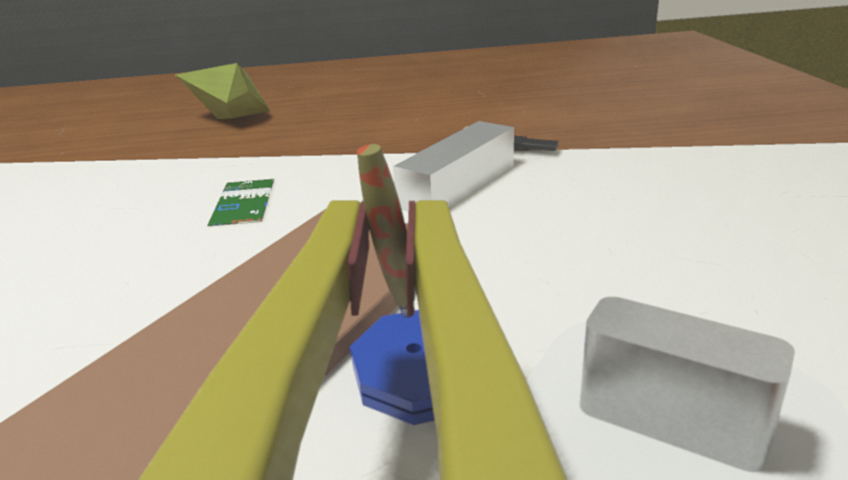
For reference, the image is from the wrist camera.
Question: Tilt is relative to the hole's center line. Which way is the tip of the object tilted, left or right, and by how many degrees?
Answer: Right, 7 degrees

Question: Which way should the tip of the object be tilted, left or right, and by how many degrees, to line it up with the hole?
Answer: Left, 7 degrees

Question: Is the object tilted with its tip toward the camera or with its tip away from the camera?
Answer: It's tilted 4° with its tip away from the camera.

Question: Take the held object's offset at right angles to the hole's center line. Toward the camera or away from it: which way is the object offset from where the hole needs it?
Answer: Toward

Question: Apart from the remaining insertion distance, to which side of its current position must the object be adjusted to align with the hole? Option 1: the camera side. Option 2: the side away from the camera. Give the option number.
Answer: 2

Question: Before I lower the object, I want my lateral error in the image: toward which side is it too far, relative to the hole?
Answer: The left.

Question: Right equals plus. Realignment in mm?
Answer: 0.7 mm

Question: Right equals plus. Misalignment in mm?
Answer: -0.7 mm
